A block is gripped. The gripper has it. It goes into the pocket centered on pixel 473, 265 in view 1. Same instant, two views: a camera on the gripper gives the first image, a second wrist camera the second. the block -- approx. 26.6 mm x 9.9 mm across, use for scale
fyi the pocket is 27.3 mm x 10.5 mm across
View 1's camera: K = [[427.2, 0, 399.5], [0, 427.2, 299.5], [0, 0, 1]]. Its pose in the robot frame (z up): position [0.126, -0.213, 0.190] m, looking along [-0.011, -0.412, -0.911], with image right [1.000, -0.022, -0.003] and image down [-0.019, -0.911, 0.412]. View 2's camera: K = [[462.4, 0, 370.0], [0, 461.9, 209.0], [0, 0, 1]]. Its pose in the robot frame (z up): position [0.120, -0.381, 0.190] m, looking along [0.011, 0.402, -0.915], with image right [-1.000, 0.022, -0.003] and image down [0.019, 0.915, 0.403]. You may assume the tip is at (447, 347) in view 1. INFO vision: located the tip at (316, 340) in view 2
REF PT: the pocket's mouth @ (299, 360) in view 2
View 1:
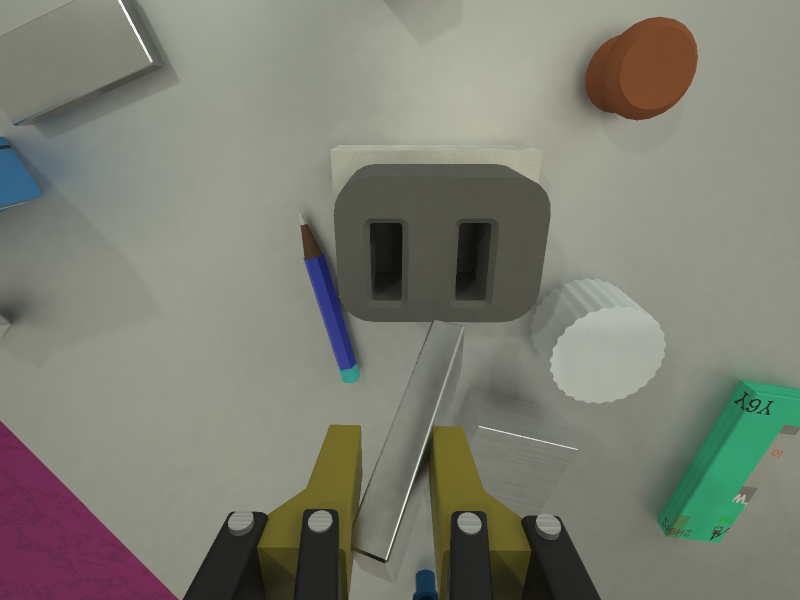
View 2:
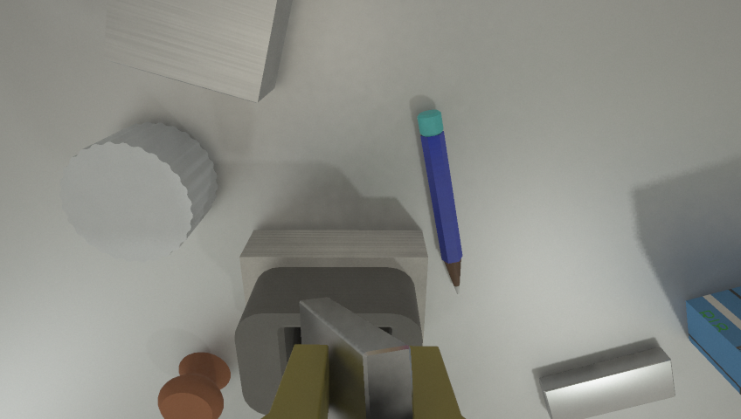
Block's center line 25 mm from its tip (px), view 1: (423, 417)
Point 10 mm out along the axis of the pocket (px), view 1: (478, 276)
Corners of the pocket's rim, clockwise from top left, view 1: (460, 224), (493, 224), (486, 303), (455, 303)
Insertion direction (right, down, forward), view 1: [0.00, -0.41, 0.91]
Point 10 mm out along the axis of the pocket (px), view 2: (295, 380)
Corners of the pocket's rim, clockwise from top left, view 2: (282, 330), (312, 330), (315, 388), (288, 388)
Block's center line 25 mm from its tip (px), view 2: (337, 362)
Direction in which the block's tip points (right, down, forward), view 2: [-0.34, 0.03, 0.94]
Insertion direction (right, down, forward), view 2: [0.00, -0.40, 0.92]
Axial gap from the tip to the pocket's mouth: 15.5 mm
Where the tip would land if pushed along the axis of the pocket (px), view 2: (321, 310)
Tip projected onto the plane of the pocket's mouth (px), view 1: (443, 324)
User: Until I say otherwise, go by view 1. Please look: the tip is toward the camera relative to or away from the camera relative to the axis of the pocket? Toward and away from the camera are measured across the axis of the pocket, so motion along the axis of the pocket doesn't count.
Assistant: Away
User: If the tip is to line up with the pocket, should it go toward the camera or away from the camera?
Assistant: Toward
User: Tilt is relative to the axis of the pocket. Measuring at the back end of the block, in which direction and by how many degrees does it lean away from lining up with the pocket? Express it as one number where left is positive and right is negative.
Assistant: +27°
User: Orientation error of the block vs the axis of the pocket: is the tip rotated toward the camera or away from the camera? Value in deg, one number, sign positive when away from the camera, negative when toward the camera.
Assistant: -18
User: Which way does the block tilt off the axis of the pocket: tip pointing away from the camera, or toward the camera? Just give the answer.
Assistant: Toward
